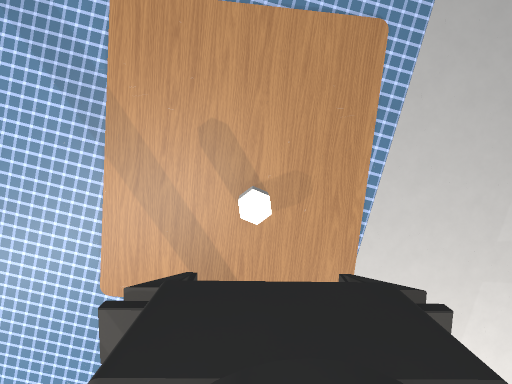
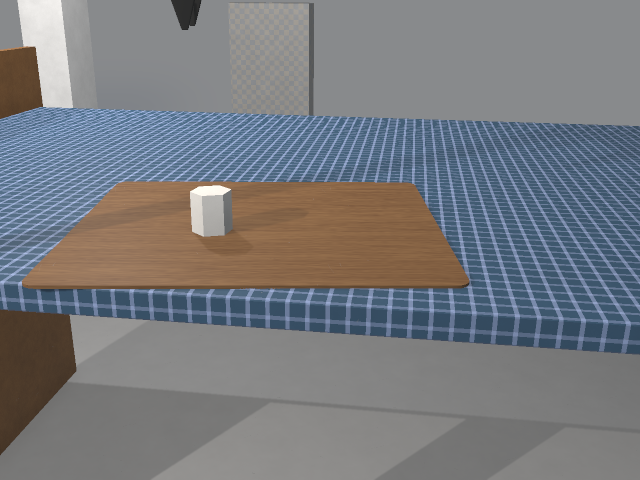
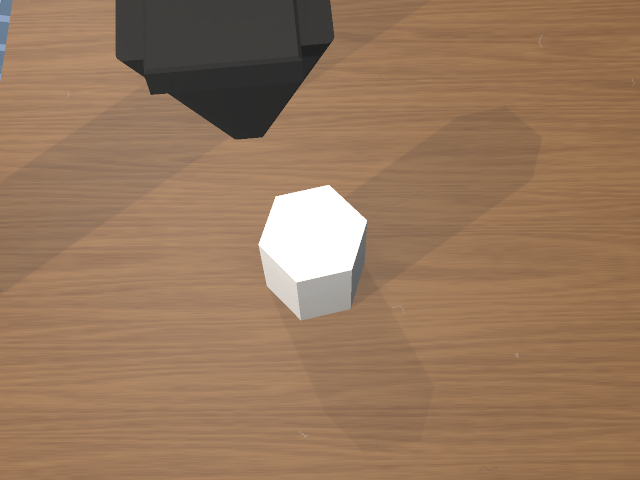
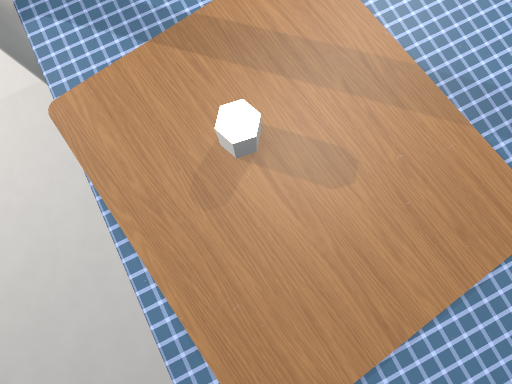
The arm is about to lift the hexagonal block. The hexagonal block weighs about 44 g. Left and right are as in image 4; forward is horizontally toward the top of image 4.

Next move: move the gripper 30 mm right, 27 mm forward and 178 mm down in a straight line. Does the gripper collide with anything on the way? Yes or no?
Yes
